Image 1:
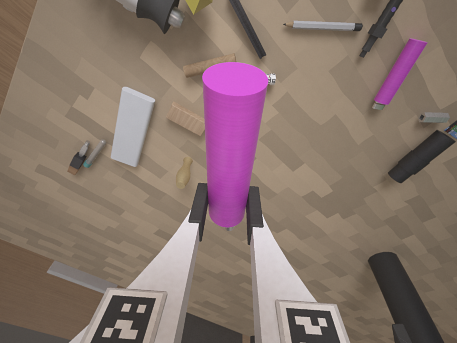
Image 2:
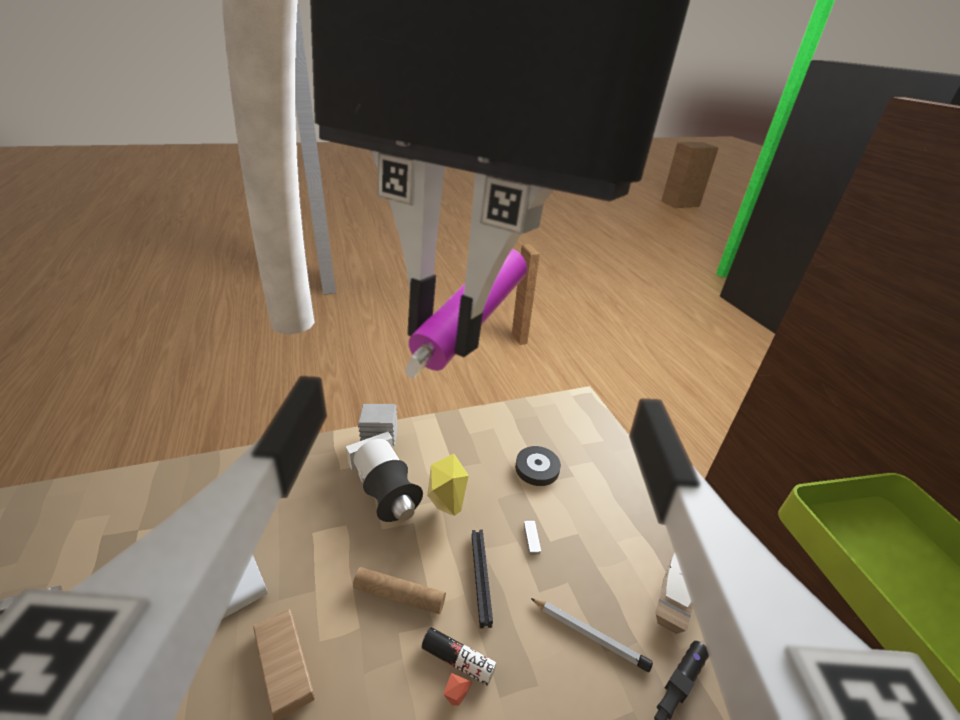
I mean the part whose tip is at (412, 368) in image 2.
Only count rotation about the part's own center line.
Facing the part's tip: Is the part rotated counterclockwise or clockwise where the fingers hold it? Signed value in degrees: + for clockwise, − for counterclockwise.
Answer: +25
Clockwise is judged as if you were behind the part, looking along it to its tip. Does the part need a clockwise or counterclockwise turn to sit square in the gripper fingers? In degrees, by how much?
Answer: Clockwise, 25°
